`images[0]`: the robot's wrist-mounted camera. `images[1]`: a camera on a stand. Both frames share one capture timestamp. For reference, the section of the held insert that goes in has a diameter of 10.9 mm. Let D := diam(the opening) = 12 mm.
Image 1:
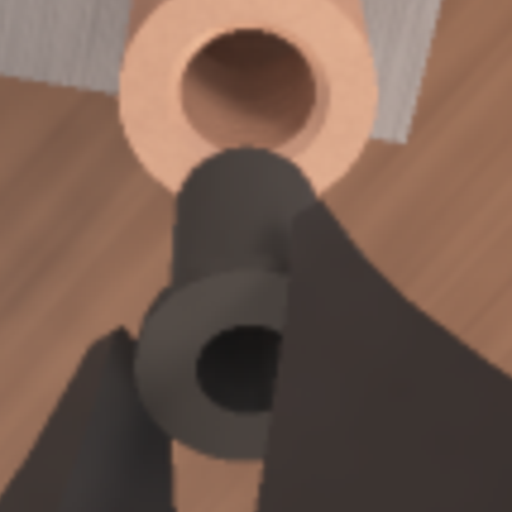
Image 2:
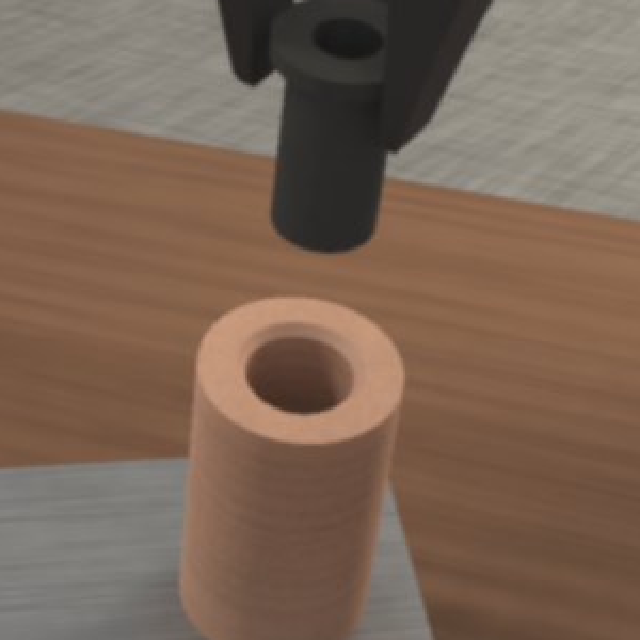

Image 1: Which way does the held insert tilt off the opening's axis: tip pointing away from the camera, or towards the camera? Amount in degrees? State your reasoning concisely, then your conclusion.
If it were straight, the held insert would be seen about 27° from end-on
It's seen about 27° from end-on
Its rear end leans 27 - 27 = 0°
Answer: 0 deg
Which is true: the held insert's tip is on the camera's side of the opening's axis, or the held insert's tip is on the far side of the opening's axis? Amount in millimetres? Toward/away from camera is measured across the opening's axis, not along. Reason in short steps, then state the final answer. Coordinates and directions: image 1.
Image 1: tip at (246, 211), opening at (248, 97)
Image 2: tip at (323, 218), opening at (300, 367)
Let g be the gap along the axis, d the offset away from image 1's camera, and s the offset to the right in image 1
s ≈ -0.3 mm
In image 1 it looks 8.6 mm out along the axis: 0.39 g + 0.92 d = 8.6
In image 2 it looks 15.2 mm out along the axis: 0.72 g + 0.32 d + 0.62 s = 15.2
Solving: g = 21.2 mm, d = 0.4 mm
Answer: 0.4 mm to the far side
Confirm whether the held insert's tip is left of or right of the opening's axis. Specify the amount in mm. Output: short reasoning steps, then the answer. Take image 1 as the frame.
Tip at (246, 211), opening at (248, 97)
Gap along the axis ≈ 21.4 mm
Pushed straight in, it lands at (244, 100)
Its miss has a component of 4.0 px left
Scale that way ≈ 11.48 px/mm
Offset = 4.0 / 11.48 = 0.3 mm
Answer: 0.3 mm left
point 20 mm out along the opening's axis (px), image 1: (250, 200)
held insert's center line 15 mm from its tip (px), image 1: (247, 313)
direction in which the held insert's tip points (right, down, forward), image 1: [0.00, -0.45, 0.89]
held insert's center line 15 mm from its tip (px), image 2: (339, 99)
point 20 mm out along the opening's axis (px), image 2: (318, 227)
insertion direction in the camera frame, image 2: [-0.07, 0.78, 0.62]
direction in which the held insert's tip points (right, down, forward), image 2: [-0.07, 0.78, 0.62]
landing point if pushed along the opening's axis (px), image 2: (304, 369)
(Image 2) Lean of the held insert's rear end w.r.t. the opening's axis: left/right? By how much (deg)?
0 deg
